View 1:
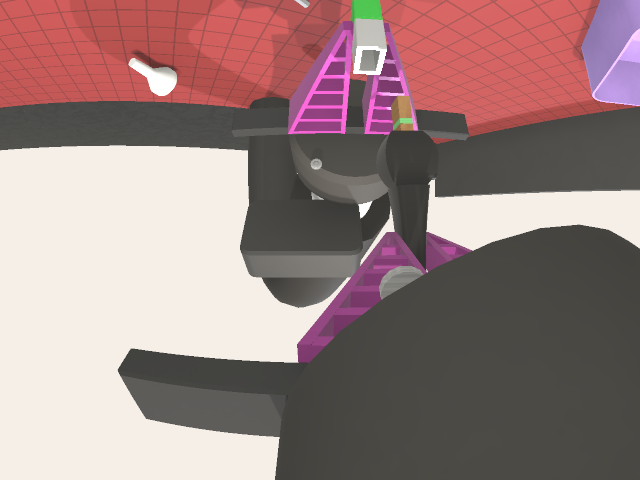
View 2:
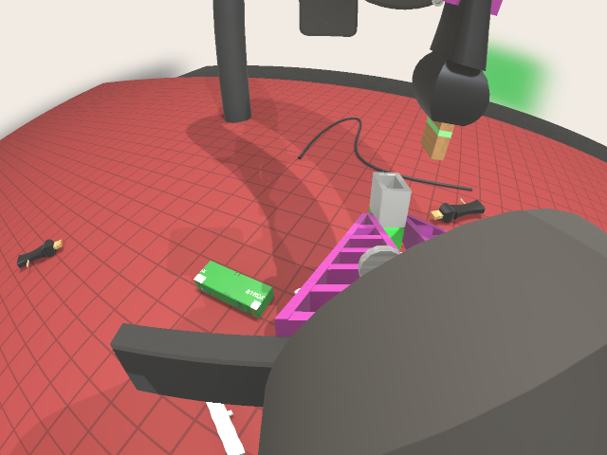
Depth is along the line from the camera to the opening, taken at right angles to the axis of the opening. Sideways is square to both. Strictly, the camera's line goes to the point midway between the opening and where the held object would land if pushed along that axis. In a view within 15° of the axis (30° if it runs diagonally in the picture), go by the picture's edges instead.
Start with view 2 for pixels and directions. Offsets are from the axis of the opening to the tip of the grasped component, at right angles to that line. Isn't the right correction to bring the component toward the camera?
No
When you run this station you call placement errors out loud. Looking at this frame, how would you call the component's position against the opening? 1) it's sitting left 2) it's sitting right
2
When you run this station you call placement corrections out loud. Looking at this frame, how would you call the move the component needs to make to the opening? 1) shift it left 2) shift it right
1
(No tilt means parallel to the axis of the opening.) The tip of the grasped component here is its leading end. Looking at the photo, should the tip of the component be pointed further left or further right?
It should be pointed further right.
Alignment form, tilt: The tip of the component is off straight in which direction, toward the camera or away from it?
The tip is off straight by 10° away from the camera.
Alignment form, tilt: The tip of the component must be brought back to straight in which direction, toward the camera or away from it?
The tip must be brought back 10° toward the camera.
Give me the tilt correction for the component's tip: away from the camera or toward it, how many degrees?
Toward the camera, 10°
